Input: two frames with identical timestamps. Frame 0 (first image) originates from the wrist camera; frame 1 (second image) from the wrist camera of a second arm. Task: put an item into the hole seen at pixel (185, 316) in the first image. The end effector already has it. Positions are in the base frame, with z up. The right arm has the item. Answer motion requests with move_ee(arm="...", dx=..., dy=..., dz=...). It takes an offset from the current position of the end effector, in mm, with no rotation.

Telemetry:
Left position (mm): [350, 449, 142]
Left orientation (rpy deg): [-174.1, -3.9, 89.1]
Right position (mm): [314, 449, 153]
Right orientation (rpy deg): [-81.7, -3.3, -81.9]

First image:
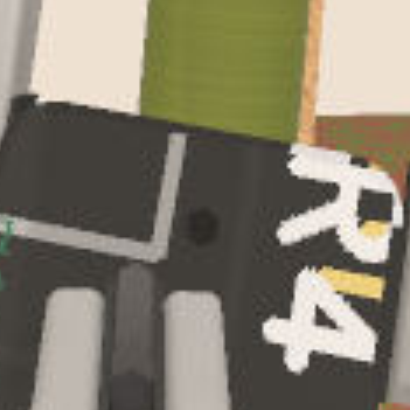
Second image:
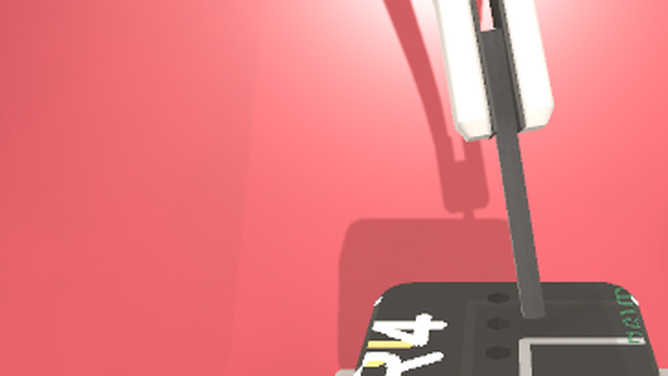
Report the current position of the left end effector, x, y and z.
[350, 449, 142]

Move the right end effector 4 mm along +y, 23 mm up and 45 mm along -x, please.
move_ee(arm="right", dx=-45, dy=4, dz=23)
